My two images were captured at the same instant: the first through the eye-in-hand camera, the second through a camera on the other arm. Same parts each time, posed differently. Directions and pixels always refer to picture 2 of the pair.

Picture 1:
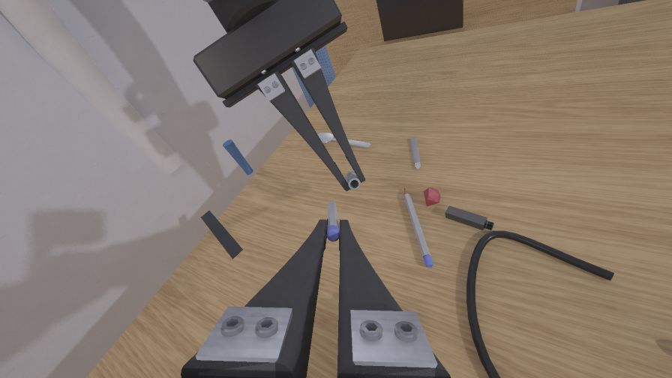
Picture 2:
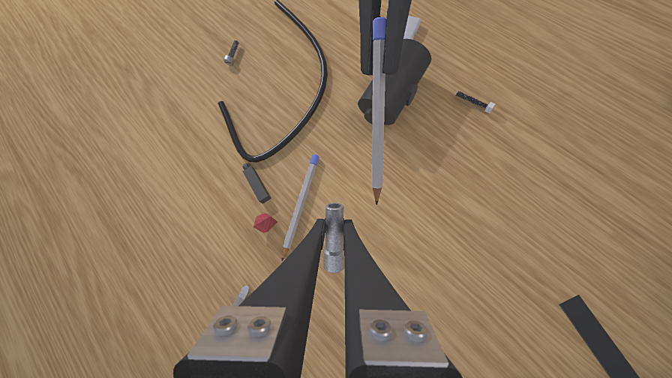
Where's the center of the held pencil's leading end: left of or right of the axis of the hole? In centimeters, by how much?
right, 2.70 cm

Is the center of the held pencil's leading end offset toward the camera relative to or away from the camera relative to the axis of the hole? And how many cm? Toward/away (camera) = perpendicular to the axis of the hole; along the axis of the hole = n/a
away, 0.46 cm
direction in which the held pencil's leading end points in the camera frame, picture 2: [0.03, 0.95, 0.31]

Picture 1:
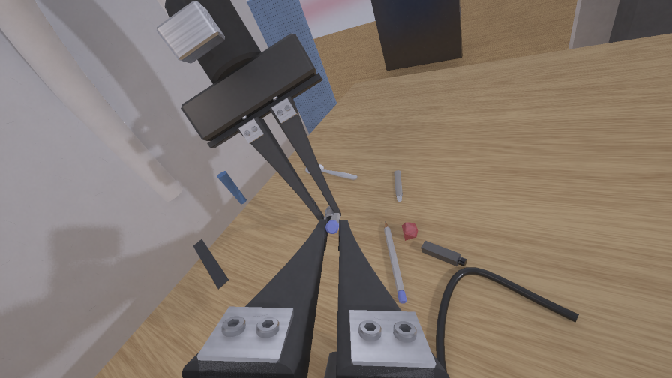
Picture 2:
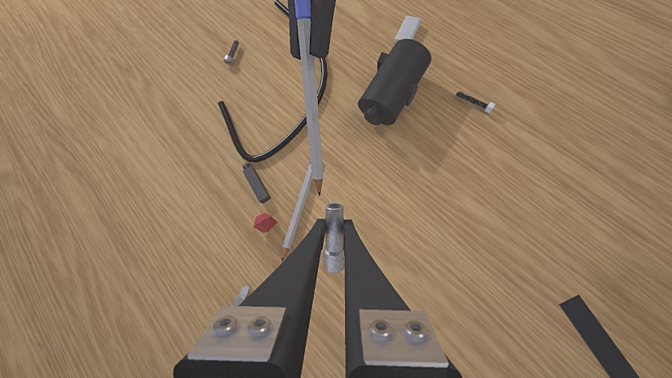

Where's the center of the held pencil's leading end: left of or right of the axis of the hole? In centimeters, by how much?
left, 0.95 cm

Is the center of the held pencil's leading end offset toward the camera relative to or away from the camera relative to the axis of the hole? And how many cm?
toward, 0.06 cm
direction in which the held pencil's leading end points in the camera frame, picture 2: [0.05, 0.92, 0.40]

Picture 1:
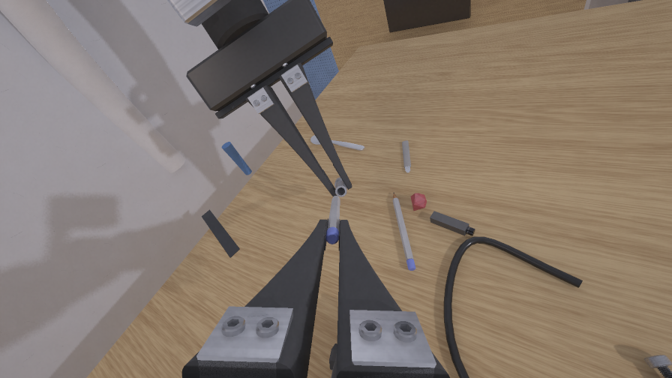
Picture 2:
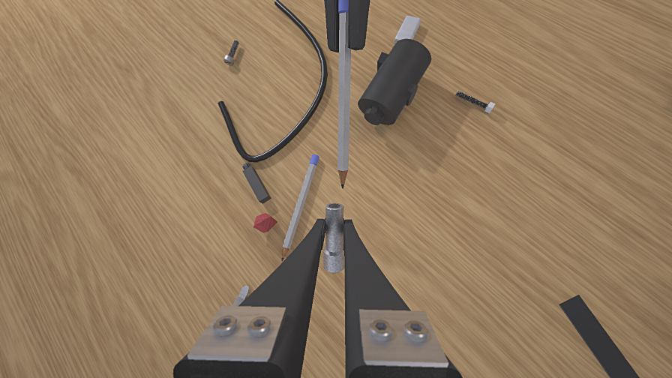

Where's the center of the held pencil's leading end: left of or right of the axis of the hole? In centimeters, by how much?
right, 0.50 cm

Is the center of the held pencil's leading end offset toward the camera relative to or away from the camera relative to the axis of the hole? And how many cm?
toward, 0.05 cm
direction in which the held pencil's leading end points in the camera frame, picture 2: [-0.01, 0.96, 0.30]

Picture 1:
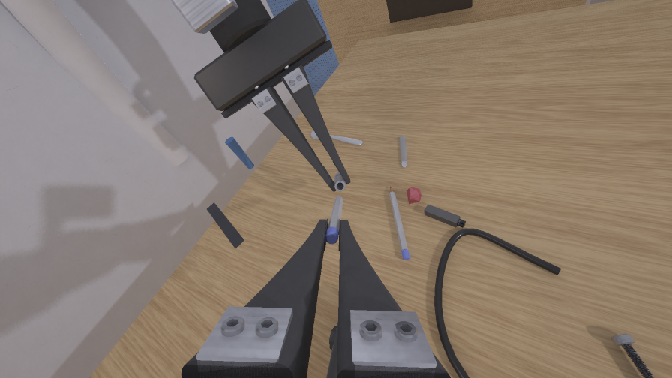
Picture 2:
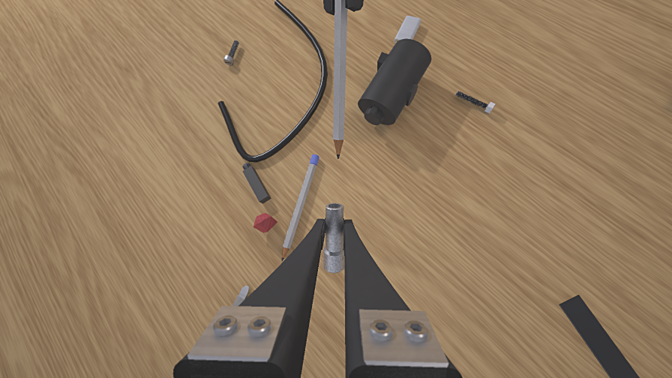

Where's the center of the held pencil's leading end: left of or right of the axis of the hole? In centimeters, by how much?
right, 0.20 cm

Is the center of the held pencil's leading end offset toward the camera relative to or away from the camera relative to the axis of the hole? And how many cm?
away, 0.29 cm
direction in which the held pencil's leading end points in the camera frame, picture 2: [-0.02, 0.94, 0.34]

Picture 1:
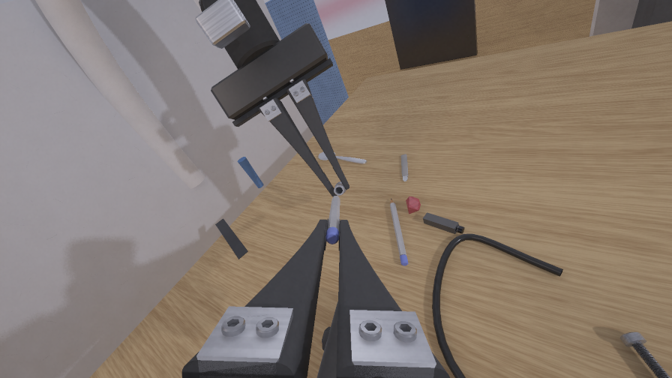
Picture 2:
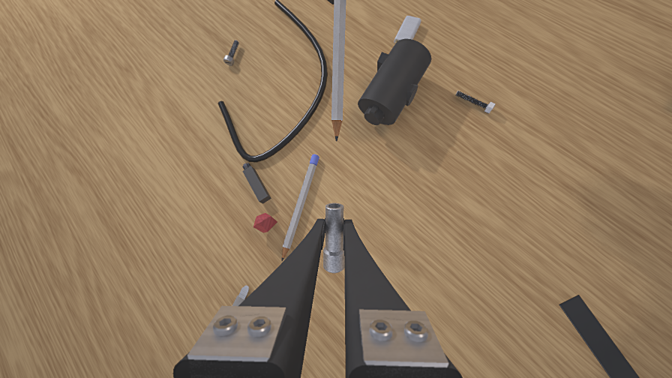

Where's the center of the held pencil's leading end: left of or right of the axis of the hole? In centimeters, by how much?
right, 0.09 cm

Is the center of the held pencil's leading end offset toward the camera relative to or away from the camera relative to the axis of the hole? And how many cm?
away, 0.15 cm
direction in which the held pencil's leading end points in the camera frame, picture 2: [-0.03, 0.99, 0.17]
